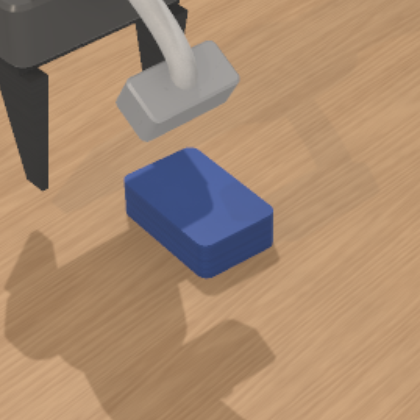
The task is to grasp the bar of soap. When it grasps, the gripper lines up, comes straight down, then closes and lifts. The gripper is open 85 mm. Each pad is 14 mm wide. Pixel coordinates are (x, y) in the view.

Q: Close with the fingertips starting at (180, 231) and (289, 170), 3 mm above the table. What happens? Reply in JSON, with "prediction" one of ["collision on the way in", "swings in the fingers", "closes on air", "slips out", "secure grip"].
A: {"prediction": "collision on the way in"}
